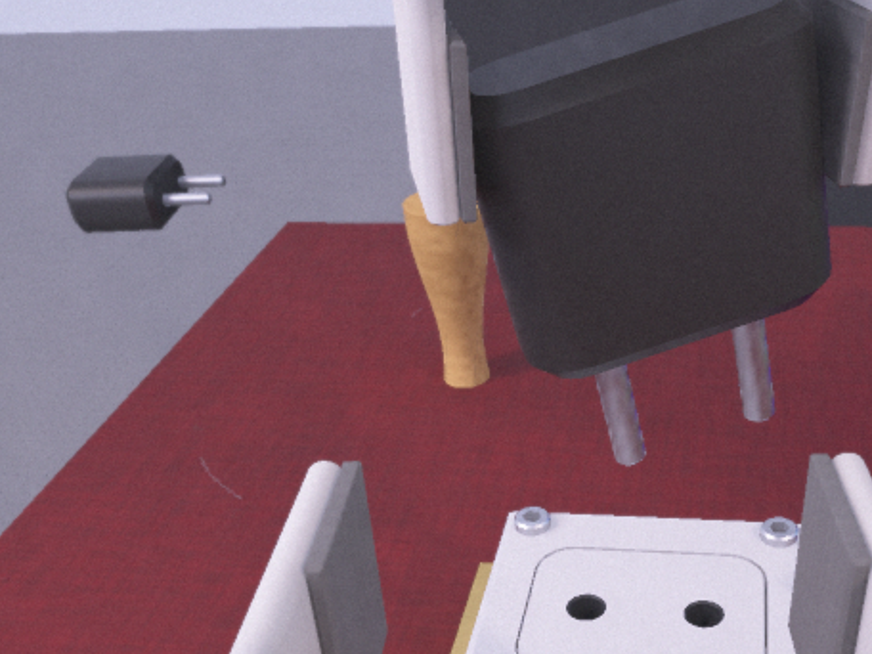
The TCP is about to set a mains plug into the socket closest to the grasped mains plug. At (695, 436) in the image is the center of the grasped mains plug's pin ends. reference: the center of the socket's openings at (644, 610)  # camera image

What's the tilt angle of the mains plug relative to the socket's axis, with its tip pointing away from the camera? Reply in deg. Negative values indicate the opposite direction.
+1
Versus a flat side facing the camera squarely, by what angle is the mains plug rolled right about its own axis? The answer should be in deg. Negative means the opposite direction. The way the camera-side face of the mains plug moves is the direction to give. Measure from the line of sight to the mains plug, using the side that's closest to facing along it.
+13
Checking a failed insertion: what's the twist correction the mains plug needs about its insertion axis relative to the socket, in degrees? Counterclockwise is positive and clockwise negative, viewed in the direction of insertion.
-21°
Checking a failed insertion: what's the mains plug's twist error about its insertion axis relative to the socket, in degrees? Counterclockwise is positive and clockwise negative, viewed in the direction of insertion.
21°
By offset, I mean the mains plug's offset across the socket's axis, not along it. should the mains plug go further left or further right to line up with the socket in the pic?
further left
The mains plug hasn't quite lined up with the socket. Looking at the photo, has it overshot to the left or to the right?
It has overshot to the right.
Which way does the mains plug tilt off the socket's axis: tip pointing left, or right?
Right
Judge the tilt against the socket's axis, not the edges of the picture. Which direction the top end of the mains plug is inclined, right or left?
It is inclined to the left.
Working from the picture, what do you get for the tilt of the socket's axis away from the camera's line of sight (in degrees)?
48
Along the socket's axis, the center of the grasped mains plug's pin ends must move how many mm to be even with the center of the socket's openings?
32.9 mm
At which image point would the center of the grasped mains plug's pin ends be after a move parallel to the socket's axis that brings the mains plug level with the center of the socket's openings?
(689, 611)
